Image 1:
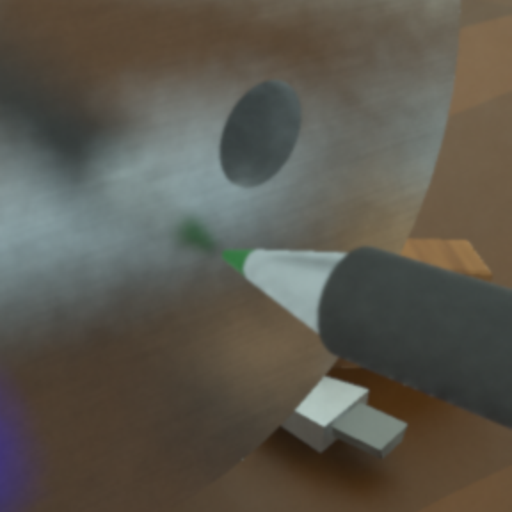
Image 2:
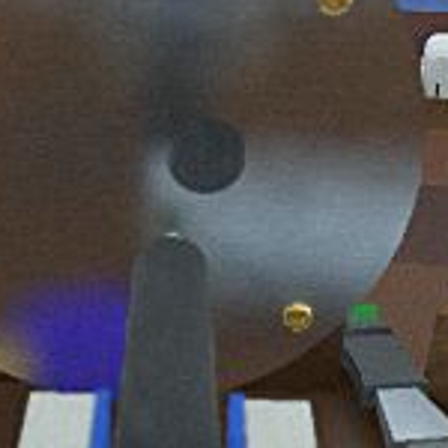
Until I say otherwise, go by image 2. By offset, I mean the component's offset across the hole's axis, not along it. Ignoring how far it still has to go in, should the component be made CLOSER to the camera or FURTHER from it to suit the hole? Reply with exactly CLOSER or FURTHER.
CLOSER

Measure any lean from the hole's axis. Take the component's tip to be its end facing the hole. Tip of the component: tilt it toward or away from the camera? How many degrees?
Toward, 7.9°

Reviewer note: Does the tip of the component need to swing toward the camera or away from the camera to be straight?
The tip needs to swing 7.9° toward the camera.

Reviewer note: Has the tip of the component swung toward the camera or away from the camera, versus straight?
The tip has swung 7.9° away from the camera.

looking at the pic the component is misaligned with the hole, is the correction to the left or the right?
to the right

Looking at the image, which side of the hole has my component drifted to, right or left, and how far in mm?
Left, 5.9 mm
